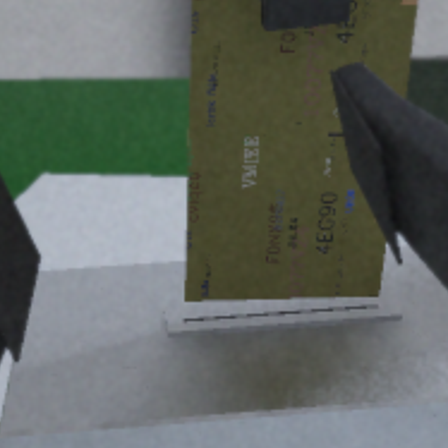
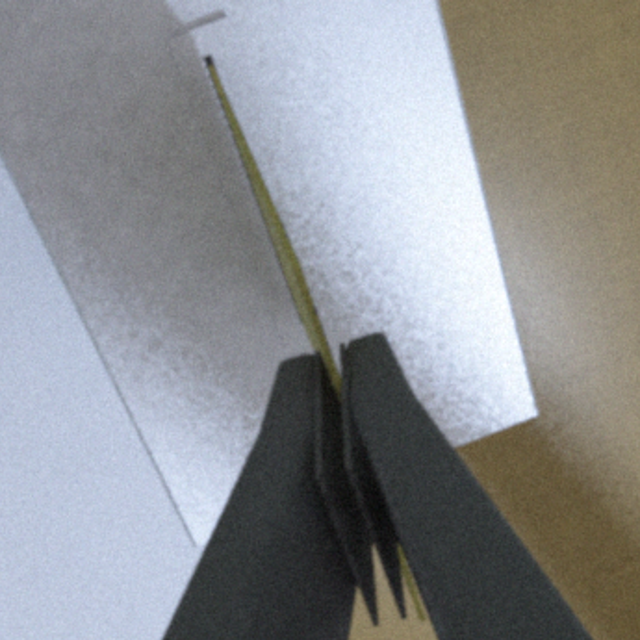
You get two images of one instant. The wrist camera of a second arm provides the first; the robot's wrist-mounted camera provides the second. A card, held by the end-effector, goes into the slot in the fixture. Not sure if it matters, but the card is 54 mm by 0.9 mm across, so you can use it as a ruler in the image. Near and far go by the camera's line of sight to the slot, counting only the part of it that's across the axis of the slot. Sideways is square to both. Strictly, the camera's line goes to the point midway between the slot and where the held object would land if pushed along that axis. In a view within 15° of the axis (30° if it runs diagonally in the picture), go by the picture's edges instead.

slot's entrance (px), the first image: (281, 313)
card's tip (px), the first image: (282, 298)
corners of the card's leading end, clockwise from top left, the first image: (189, 300), (373, 295), (374, 296), (190, 301)
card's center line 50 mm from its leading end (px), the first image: (296, 123)
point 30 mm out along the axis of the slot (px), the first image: (282, 212)
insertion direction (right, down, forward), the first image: [0.05, 0.94, 0.34]
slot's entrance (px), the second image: (259, 199)
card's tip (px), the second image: (262, 207)
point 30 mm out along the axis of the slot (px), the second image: (286, 252)
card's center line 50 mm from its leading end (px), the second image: (312, 329)
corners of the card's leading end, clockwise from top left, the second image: (211, 74), (216, 72), (307, 322), (303, 324)
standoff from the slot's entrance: 5 mm
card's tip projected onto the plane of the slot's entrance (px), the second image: (259, 200)
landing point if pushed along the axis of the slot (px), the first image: (282, 313)
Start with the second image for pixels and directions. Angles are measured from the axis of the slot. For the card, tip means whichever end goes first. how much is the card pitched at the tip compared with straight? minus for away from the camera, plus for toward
+3°
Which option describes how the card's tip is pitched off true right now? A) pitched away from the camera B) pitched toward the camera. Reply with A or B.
B
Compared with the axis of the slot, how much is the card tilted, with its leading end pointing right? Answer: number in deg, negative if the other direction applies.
2
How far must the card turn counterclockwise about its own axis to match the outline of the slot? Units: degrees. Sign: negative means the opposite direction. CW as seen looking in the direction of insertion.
0
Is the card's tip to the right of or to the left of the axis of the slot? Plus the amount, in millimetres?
0 mm
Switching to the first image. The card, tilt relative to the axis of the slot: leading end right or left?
left
